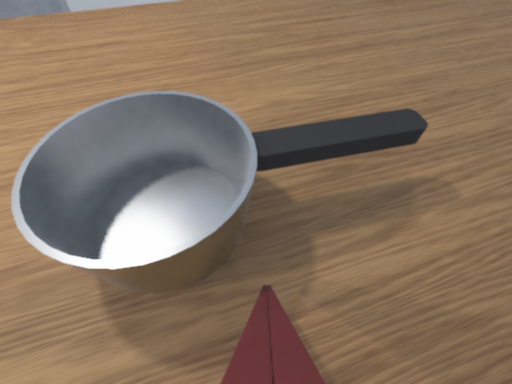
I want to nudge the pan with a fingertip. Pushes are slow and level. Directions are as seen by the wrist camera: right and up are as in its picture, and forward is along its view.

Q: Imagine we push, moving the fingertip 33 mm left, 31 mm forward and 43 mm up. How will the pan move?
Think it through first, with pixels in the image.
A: The push goes from (266, 289) to (217, 213).
In the image, it goes mostly up.
The center of mass is at (172, 194). Projected to the push's height, it's at (175, 202).
The push's line passes right of the center of mass.
Pushing up, right of the center of mass, turns it counterclockwise.
Answer: It slides, and turns counterclockwise by about 10° (seen from above).
